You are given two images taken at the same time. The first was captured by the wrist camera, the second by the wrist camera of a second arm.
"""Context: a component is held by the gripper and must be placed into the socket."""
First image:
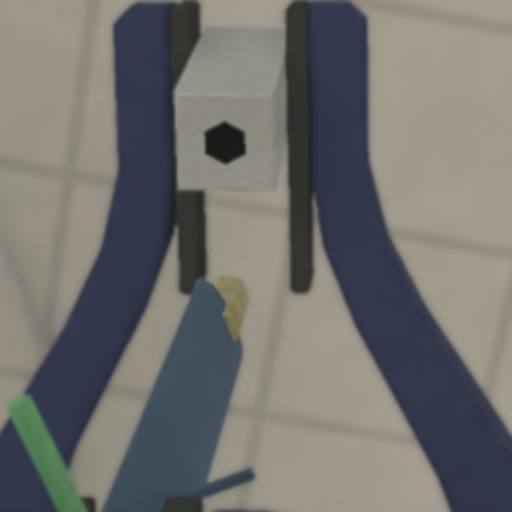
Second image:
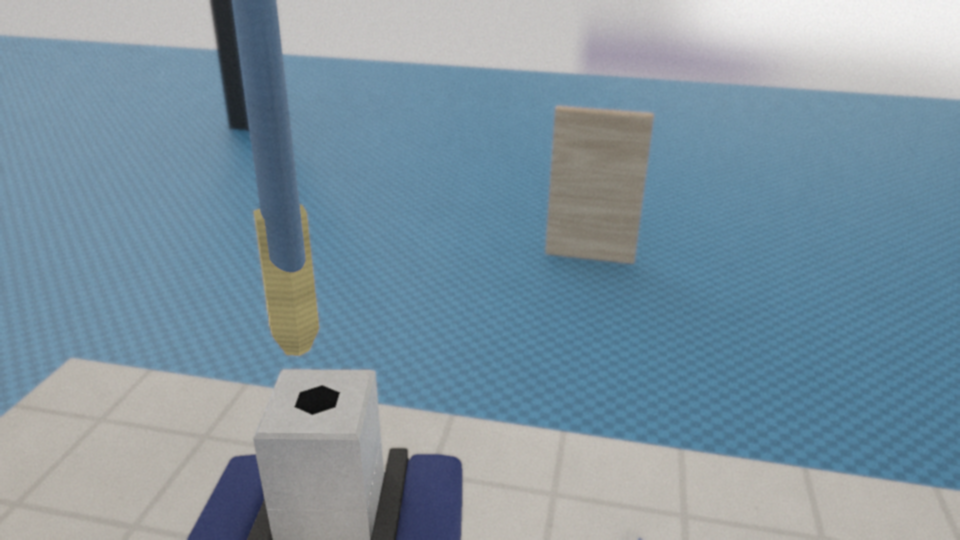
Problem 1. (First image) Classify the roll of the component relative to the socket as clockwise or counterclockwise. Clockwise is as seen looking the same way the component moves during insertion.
counterclockwise
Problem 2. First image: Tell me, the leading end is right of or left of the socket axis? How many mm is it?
right, 4.4 mm
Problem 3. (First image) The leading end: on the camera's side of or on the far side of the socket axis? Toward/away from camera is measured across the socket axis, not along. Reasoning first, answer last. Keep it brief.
The first image: leading end at (231, 287), socket at (225, 143)
The second image: leading end at (297, 349), socket at (317, 399)
Let g be the gap along the axis, d the offset away from the first image's camera, and s the offset to the right in the first image
s ≈ 4.4 mm
In the first image it looks 12.4 mm out along the axis: 0.37 g + 0.93 d - 0.04 s = 12.4
In the second image it looks 4.0 mm out along the axis: 0.79 g - 0.51 d - 0.34 s = 4.0
Solving: g = 12.5 mm, d = 8.6 mm
Final answer: far side
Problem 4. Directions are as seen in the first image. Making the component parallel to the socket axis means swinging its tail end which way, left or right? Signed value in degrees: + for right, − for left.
2
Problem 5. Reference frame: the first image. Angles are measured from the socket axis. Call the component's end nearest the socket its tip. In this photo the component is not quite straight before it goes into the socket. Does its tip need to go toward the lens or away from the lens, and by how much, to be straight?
Toward the lens, 5°
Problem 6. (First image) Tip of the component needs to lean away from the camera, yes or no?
No
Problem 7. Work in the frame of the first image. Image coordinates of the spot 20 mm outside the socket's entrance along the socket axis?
(197, 224)
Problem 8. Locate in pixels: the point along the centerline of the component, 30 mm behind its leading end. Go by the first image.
(180, 434)
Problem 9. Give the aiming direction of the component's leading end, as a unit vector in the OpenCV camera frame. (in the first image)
[0.01, -0.21, 0.98]
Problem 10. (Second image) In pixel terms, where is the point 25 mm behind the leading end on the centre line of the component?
(255, 9)
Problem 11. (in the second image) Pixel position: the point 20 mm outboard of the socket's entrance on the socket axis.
(291, 212)
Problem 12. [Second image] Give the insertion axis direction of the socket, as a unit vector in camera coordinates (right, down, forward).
[0.00, 0.87, 0.48]
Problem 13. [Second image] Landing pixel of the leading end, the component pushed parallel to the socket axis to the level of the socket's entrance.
(315, 470)
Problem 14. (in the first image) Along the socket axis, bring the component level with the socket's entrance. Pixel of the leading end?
(245, 232)
